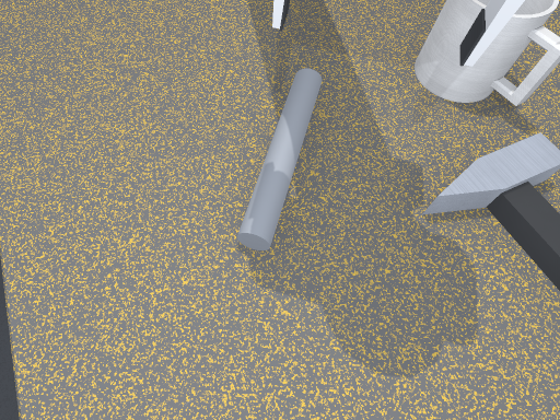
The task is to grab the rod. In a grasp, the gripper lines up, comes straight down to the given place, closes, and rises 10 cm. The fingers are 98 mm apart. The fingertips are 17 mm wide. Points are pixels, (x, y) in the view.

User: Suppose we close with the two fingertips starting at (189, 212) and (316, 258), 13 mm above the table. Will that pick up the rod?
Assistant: Yes.
